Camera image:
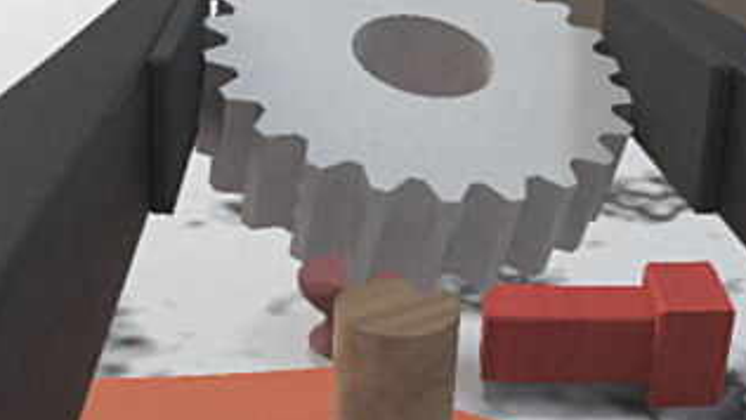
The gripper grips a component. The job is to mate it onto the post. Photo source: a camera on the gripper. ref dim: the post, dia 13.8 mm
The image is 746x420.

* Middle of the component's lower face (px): [402, 142]
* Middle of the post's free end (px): [397, 305]
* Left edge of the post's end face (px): [334, 303]
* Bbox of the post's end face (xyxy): [334, 277, 460, 336]
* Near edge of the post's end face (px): [396, 336]
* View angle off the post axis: 62°
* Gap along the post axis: 18.1 mm
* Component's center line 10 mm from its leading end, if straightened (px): [405, 52]
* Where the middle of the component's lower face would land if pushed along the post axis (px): [396, 291]

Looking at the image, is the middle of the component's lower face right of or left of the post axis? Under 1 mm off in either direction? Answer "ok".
ok

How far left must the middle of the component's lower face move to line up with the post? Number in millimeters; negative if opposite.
-0.2

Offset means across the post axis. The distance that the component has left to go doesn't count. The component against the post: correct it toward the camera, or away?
toward the camera

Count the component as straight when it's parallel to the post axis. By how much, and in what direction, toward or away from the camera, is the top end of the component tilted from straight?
18° toward the camera
